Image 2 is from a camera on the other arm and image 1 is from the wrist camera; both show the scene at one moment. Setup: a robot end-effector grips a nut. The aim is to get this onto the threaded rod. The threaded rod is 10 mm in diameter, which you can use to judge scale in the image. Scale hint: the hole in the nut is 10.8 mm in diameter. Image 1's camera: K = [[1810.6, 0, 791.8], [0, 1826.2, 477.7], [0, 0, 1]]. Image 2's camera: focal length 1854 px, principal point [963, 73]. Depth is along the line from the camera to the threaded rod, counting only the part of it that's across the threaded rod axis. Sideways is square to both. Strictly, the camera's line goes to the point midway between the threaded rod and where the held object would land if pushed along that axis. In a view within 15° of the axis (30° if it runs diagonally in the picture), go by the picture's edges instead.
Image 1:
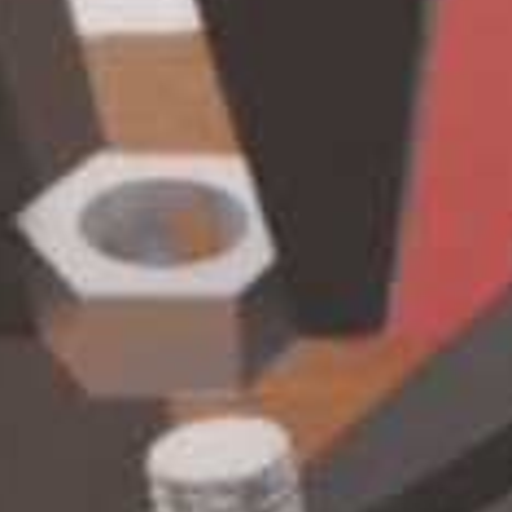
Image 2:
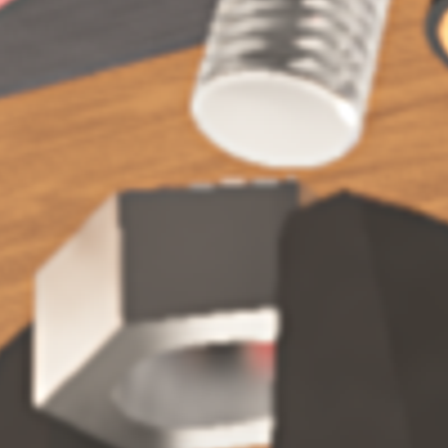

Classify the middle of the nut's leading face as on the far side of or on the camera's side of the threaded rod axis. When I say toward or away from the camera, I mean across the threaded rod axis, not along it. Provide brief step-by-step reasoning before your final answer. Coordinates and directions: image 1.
Image 1: leading end at [173, 326], threaded rod at [219, 447]
Image 2: leading end at [213, 254], threaded rod at [275, 123]
Let g be the gap along the axis, d the offset away from image 1's camera, and s the offset to the right in image 1
s ≈ -1.6 mm
In image 1 it looks 8.6 mm out along the axis: 0.9 g + 0.44 d = 8.6
In image 2 it looks -1.5 mm across the axis (right is positive): -0.97 d + 0.25 s = -1.5
Solving: g = 9.0 mm, d = 1.1 mm
Answer: Far side

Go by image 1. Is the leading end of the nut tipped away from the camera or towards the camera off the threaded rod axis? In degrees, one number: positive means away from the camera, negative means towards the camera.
14

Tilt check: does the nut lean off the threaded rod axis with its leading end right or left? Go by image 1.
Left
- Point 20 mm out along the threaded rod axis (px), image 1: [171, 175]
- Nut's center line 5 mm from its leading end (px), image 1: [168, 265]
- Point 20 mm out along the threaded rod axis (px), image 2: [200, 419]
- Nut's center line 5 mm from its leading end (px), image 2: [217, 330]
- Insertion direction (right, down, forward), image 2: [-0.03, -0.79, 0.62]
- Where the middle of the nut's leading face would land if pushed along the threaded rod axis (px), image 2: [246, 129]
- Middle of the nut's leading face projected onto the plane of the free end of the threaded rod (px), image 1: [194, 443]
